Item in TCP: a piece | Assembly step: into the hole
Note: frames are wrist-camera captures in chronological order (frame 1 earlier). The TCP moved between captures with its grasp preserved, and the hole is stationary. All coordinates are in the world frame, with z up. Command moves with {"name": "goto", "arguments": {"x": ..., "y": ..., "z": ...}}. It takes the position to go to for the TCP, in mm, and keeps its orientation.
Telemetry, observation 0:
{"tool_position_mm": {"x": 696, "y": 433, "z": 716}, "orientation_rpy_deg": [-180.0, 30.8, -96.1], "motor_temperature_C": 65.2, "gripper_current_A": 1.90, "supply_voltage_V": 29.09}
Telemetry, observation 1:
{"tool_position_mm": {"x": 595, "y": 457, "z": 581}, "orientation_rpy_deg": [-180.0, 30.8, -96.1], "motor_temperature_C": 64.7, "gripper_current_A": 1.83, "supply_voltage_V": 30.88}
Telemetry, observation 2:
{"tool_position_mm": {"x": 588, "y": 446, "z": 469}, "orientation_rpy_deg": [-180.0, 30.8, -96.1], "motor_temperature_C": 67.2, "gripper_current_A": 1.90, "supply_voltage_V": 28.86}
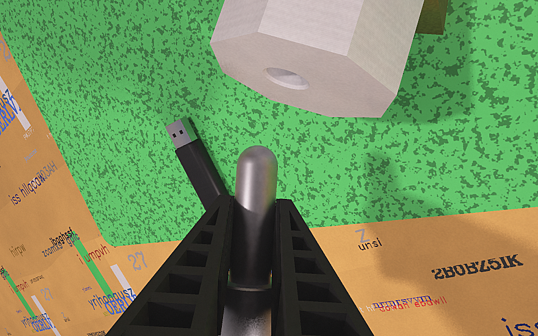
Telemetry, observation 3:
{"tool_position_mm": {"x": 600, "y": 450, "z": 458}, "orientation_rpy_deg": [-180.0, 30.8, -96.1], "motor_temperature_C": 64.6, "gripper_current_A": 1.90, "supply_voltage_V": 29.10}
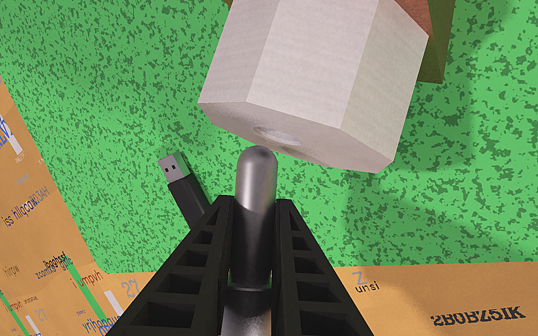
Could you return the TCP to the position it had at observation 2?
{"name": "goto", "arguments": {"x": 588, "y": 446, "z": 469}}
